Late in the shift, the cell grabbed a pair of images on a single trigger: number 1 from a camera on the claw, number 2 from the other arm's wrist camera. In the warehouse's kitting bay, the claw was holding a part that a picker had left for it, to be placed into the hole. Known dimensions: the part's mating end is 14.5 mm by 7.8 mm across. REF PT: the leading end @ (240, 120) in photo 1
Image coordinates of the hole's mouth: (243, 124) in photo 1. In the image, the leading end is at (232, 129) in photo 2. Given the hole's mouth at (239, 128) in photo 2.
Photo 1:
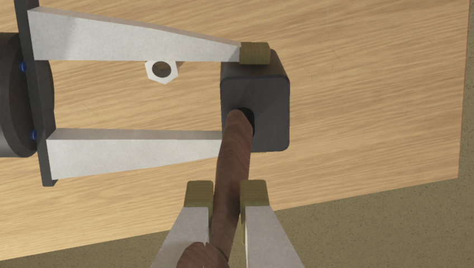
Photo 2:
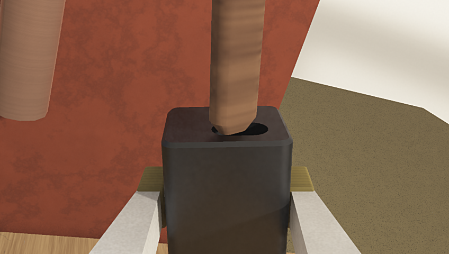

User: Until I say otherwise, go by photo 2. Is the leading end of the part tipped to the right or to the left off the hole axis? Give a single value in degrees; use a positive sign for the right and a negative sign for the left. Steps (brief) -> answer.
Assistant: Leading end at (232, 129)
30 mm back along its center line: (237, 26)
If it were straight, that would be at (232, 24)
The difference has a component of 5.0 px to the right
At about 3.84 px/mm, that's 5.0 / 3.84 = 1.3 mm
Its rear end leans asin(1.3 / 30) = 2° that way, so its leading end points to the left
Final answer: -2
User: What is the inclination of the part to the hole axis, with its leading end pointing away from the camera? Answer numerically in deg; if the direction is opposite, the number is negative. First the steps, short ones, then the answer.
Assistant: If it were straight, the part would be seen about 67° from end-on
It's seen about 62° from end-on
Its rear end leans 67 - 62 = 5° nearer to the camera, so its leading end points further from the camera
Final answer: 5
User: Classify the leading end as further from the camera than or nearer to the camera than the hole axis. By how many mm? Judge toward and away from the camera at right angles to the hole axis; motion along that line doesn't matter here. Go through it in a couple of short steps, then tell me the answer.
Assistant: Photo 2: leading end at (232, 129), hole at (239, 128)
Photo 1: leading end at (240, 120), hole at (243, 124)
Let g be the gap along the axis, d the offset away from photo 2's camera, and s the offset to the right in photo 2
s ≈ -2.2 mm
In photo 2 it looks -0.2 mm out along the axis: 0.92 g + 0.38 d = -0.2
In photo 1 it looks -1.2 mm across the axis (right is positive): 0.99 d - 0.13 s = -1.2
Solving: g = 0.4 mm, d = -1.5 mm
Final answer: 1.5 mm nearer
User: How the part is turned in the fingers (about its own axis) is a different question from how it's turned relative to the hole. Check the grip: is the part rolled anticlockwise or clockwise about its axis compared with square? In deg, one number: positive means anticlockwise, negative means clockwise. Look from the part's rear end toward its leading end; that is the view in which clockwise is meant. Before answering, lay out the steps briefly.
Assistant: Across its leading end, its midline runs from (219, 132) to (244, 126)
Square in the fingers, that would run from (217, 129) to (247, 129)
So it's rolled about 32° anticlockwise
Final answer: 32
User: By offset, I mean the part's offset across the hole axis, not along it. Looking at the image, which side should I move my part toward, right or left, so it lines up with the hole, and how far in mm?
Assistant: Right, 2.2 mm
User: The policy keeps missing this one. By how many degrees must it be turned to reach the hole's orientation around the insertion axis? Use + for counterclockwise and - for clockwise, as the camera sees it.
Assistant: -30°
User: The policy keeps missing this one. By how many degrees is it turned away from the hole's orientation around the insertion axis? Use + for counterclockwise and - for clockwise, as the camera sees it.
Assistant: 30°
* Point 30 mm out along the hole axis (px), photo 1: (246, 151)
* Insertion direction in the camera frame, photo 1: [-0.03, -0.37, 0.93]
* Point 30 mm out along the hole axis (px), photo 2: (240, 24)
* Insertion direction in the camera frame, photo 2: [0.00, 0.93, 0.38]
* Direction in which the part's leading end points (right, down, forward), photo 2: [-0.04, 0.89, 0.46]
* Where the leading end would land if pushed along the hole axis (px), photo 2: (232, 130)
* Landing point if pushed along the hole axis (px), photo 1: (240, 120)
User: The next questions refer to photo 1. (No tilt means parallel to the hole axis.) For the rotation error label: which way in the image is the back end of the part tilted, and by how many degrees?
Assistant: Left, 5°
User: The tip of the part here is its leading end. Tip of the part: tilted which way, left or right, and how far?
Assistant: 5° to the right
